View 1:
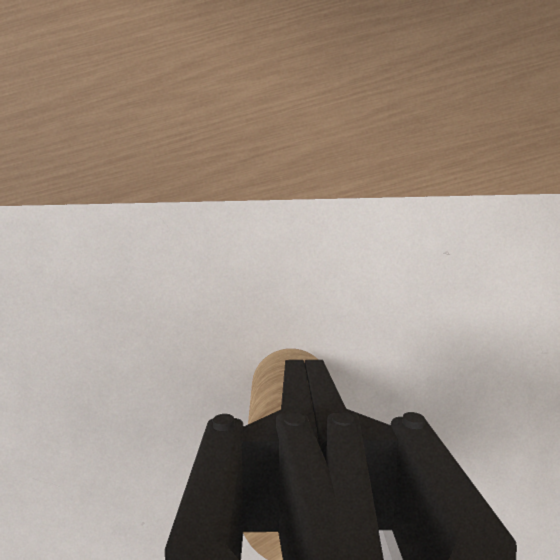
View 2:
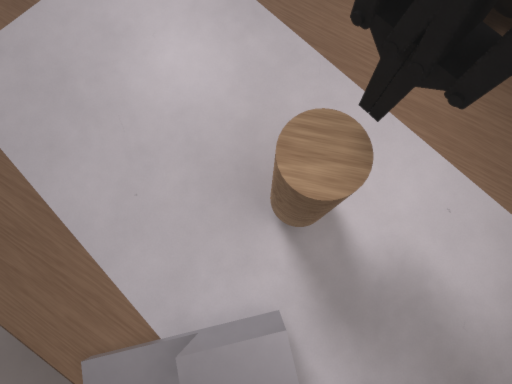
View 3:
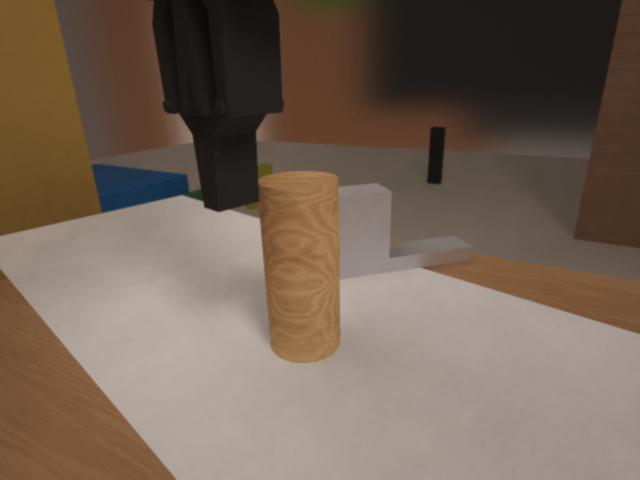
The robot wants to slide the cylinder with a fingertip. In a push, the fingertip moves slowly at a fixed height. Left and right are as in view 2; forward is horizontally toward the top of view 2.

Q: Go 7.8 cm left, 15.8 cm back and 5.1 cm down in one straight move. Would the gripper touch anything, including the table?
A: Yes.
